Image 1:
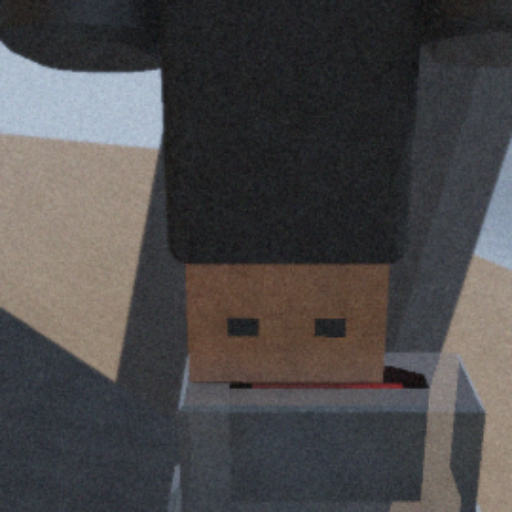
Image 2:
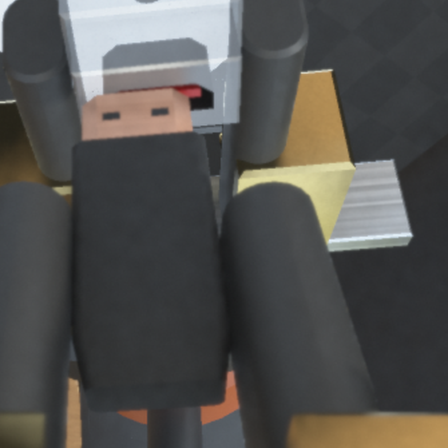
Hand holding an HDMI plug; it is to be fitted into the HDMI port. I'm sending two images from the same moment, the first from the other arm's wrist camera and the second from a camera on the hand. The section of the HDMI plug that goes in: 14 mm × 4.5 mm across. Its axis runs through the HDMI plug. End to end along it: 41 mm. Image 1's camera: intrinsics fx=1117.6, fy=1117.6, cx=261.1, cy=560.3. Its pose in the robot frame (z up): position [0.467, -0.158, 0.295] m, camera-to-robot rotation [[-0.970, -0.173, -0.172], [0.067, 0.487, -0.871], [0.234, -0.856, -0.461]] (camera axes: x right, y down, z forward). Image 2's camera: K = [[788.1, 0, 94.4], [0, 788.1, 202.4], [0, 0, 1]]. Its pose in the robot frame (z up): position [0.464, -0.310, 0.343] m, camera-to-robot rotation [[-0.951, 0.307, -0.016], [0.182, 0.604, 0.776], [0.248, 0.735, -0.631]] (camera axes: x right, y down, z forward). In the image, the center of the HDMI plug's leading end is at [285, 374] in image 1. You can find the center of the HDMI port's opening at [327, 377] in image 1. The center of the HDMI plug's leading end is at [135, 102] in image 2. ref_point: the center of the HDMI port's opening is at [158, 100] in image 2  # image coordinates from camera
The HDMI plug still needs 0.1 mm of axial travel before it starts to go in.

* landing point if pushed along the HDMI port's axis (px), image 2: [135, 102]
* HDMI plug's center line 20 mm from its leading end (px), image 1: [288, 82]
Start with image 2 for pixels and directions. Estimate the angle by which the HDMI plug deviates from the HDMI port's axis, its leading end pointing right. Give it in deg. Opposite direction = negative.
0.0
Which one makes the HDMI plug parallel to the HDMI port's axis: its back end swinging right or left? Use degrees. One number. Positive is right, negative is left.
0.0
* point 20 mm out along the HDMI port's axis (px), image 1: [336, 85]
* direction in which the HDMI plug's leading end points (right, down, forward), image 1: [0.00, 0.87, 0.49]
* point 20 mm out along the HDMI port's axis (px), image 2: [170, 222]
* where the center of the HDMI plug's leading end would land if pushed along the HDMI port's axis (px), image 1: [285, 376]
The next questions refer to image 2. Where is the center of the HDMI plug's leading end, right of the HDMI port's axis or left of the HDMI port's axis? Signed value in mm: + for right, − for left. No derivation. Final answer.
-3.1
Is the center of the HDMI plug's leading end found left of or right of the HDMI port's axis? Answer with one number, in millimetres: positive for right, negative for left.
-3.1
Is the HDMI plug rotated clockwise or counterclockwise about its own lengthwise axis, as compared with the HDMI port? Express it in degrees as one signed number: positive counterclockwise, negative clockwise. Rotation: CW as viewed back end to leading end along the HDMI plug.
-0.6
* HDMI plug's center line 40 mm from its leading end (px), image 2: [154, 384]
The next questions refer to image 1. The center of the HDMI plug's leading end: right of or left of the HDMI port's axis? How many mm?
left, 3.1 mm
